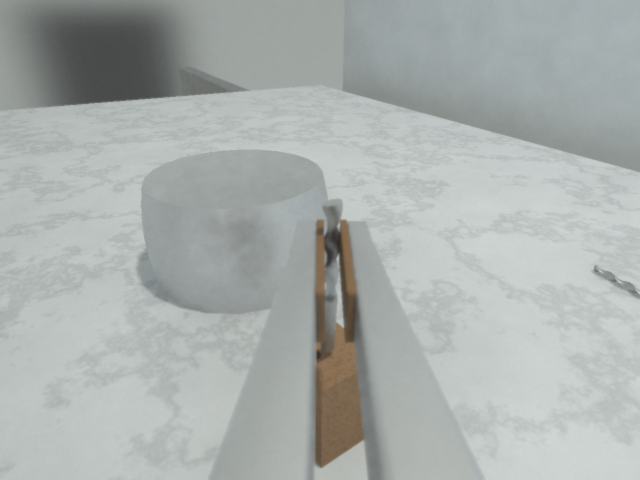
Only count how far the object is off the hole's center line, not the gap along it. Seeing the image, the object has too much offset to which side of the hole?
The right
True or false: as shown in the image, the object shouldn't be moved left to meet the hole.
False
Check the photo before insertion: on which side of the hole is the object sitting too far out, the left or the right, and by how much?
The right, 5 mm
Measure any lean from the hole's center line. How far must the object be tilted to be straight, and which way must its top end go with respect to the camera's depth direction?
19.4 degrees, top end away from the camera
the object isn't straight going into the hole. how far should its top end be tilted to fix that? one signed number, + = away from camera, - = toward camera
+19.4°
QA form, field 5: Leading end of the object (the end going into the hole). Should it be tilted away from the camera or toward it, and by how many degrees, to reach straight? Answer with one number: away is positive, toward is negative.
-19.4°
